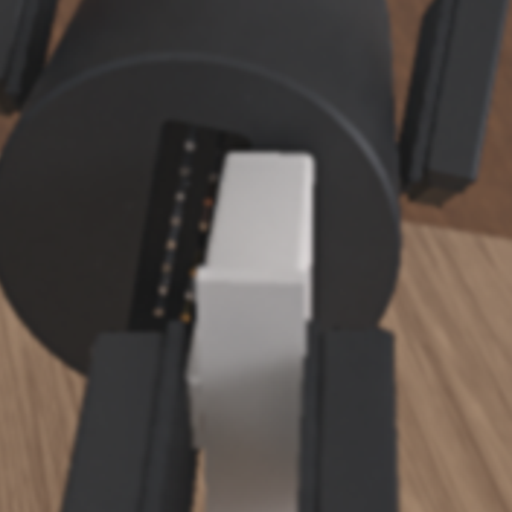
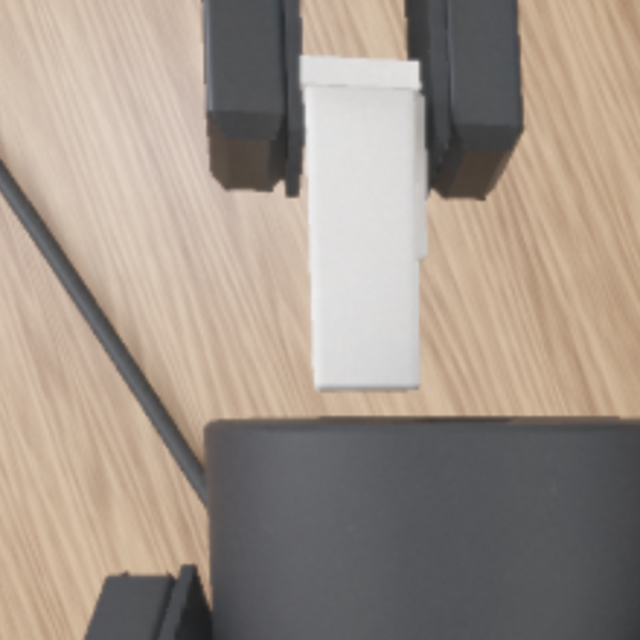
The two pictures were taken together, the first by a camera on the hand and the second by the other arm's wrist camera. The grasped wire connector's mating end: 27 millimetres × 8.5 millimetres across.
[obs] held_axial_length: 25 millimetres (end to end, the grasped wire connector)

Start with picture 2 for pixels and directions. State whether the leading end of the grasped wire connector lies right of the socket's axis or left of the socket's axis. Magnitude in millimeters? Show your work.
Leading end at [362, 390], socket at [463, 419]
Gap along the axis ≈ 2.6 mm
Pushed straight in, it lands at [363, 419]
Its miss has a component of 100.4 px left
Scale that way ≈ 11.09 px/mm
Offset = 100.4 / 11.09 = 9.1 mm
=> Left, 9.1 mm
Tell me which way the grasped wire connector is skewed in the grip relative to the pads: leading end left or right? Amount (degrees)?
0°
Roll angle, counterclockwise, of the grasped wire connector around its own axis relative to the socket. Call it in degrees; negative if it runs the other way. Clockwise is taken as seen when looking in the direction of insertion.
11
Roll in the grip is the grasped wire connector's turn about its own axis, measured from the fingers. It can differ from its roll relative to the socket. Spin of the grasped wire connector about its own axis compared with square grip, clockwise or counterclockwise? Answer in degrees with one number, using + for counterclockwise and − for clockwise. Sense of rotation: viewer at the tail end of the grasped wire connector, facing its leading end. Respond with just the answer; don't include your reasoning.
-3
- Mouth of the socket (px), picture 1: [185, 242]
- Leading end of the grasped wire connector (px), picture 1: [269, 268]
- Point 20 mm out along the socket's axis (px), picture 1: [161, 352]
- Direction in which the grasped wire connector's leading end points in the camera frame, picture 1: [0.01, -0.55, 0.84]
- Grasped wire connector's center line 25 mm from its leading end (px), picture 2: [355, 102]
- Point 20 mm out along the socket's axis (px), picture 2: [460, 192]
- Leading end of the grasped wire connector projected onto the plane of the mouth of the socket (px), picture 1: [271, 255]
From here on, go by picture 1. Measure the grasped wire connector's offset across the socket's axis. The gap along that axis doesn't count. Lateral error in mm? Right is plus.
9.1 mm
